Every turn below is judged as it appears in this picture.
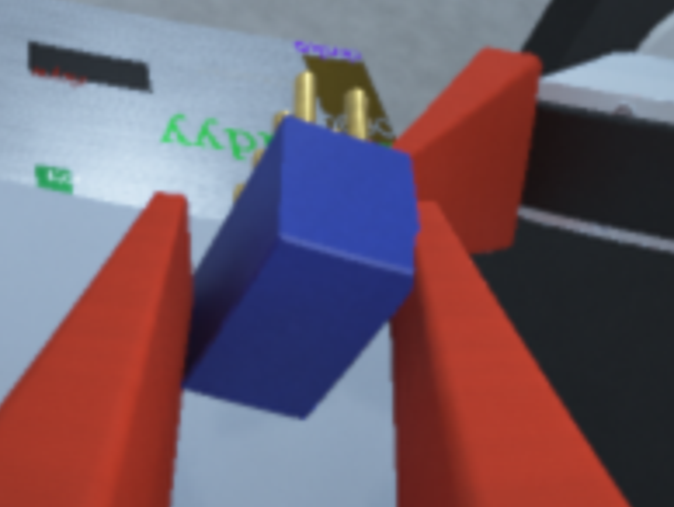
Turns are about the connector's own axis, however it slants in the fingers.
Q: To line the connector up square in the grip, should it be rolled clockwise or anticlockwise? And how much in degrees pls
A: anticlockwise, 22°
